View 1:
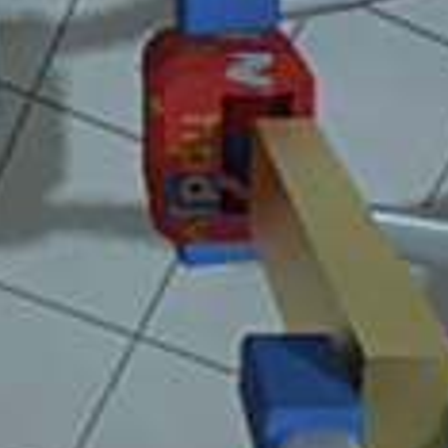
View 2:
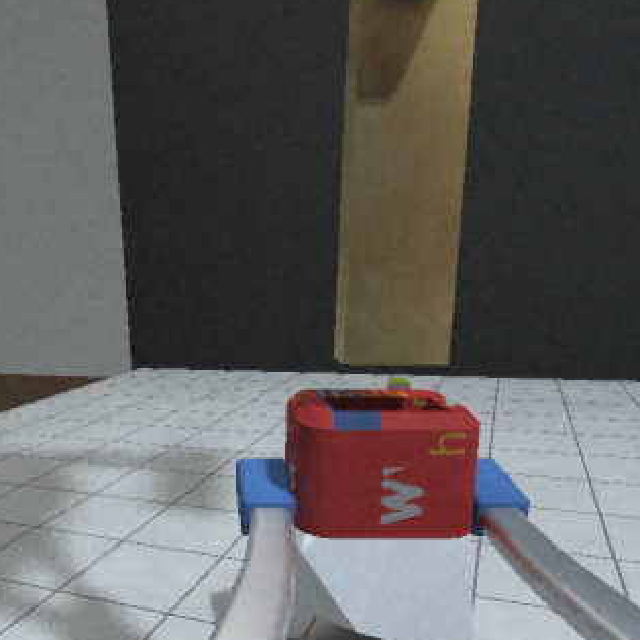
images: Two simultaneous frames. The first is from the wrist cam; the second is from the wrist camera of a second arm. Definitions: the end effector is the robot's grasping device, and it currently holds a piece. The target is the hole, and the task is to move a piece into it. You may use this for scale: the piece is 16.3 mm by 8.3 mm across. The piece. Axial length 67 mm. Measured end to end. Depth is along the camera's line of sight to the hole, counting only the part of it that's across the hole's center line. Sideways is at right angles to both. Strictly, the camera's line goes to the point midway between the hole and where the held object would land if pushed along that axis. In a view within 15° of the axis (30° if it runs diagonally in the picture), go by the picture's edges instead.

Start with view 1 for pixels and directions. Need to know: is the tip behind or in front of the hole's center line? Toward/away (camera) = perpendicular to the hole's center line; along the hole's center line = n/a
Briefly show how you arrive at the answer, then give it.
View 1: tip at (280, 173), hole at (255, 154)
View 2: tip at (389, 360), hole at (383, 404)
Let g be the gap along the axis, d the offset away from view 1's camera, and s the offset to the right in view 1
s ≈ 2.1 mm
In view 1 it looks 3.9 mm out along the axis: 0.37 g + 0.93 d - 0.01 s = 3.9
In view 2 it looks 7.1 mm out along the axis: 0.98 g - 0.13 d - 0.16 s = 7.1
Solving: g = 7.7 mm, d = 1.1 mm
=> behind
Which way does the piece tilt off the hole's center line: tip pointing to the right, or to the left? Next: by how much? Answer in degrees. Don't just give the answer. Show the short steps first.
Tip at (280, 173)
50 mm back along its center line: (360, 343)
If it were straight, that would be at (360, 343)
The difference has a component of 0.0 px to the left
At about 9.81 px/mm, that's 0.0 / 9.81 = 0.0 mm
Its back end leans asin(0.0 / 50) = 0° that way
=> 0°
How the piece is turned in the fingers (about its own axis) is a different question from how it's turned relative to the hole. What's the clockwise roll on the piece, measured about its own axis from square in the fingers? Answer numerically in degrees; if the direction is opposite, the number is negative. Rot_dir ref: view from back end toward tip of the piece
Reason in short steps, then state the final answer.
Across its tip, its midline runs from (251, 174) to (309, 173)
Square in the fingers, that would run from (251, 174) to (309, 173)
So it's rolled about 0°
=> 0
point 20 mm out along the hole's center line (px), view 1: (278, 205)
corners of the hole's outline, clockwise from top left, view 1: (220, 94), (294, 92), (289, 211), (218, 214)
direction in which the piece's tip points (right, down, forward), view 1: [-0.01, -0.37, 0.93]
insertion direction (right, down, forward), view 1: [-0.01, -0.37, 0.93]
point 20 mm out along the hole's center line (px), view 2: (390, 283)
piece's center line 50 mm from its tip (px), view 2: (409, 24)
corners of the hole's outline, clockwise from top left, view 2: (322, 397), (428, 397), (450, 411), (334, 411)
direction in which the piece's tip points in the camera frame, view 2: [0.00, 0.98, 0.20]
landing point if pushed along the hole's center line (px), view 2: (386, 407)
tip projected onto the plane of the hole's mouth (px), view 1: (271, 155)
